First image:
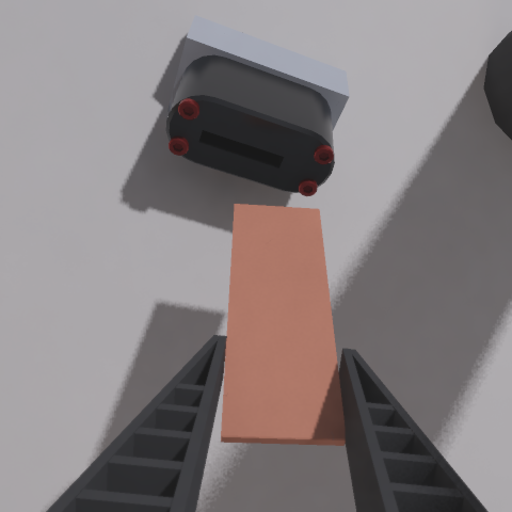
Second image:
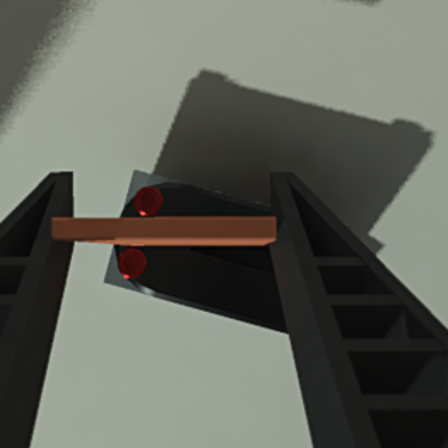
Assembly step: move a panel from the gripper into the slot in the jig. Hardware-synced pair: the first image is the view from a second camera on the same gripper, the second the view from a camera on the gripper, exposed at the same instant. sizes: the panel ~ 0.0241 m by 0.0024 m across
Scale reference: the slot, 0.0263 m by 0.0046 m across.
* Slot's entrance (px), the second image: [253, 255]
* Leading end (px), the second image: [196, 238]
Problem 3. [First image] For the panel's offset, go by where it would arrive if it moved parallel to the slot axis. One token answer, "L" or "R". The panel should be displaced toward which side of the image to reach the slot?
L
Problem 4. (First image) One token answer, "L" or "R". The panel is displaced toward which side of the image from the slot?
R
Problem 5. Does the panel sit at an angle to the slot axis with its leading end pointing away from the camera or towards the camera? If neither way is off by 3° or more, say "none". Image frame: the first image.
none
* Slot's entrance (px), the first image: [241, 149]
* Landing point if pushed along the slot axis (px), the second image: [196, 238]
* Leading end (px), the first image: [276, 209]
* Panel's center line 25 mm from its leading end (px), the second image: [188, 236]
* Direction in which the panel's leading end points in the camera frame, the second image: [0.07, 0.28, 0.96]
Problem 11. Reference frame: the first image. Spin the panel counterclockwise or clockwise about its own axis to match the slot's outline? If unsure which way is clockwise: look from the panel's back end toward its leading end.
Clockwise
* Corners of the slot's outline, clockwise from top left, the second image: [195, 228], [317, 261], [313, 283], [190, 250]
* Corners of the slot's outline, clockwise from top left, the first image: [202, 129], [284, 157], [279, 168], [198, 142]
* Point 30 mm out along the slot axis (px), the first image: [232, 208]
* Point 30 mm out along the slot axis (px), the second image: [264, 258]
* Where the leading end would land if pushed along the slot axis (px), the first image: [279, 162]
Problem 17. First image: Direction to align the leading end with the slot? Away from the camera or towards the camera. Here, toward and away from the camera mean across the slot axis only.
Towards
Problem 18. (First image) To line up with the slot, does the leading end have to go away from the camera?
No
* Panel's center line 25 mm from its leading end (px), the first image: [278, 270]
